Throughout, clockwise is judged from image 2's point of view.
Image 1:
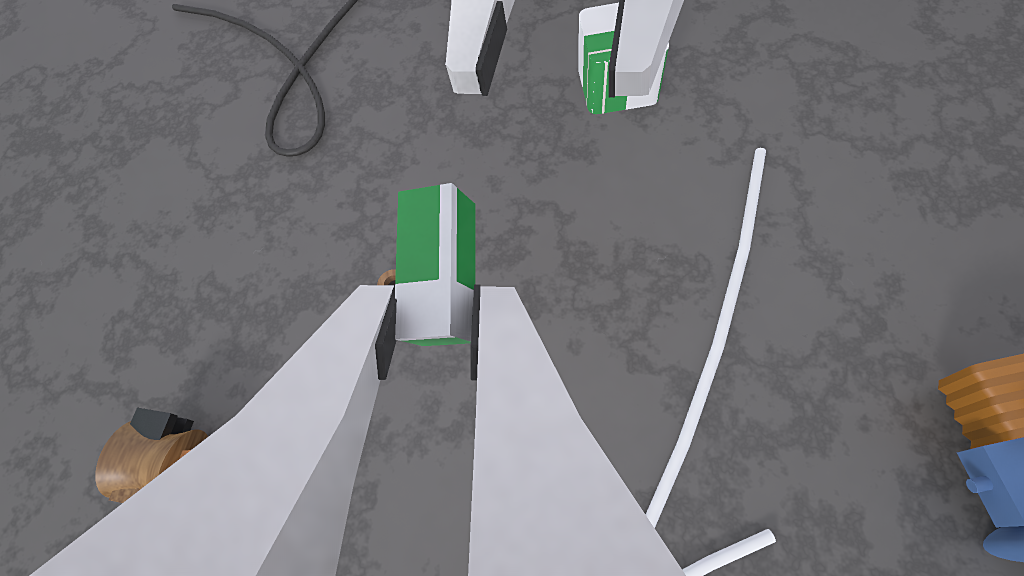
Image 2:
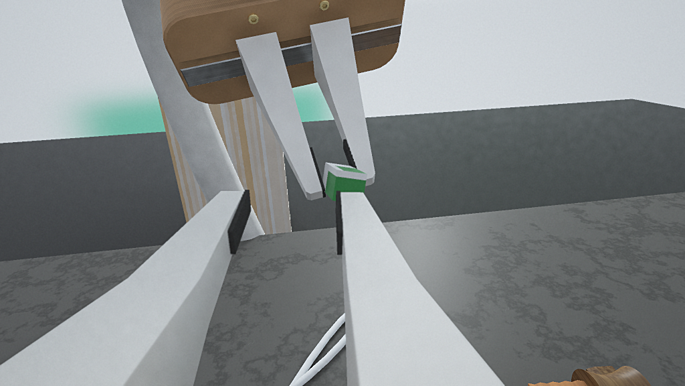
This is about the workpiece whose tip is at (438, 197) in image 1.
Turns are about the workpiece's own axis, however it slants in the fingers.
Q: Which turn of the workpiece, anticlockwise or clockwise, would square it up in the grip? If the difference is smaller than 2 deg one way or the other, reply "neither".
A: anticlockwise
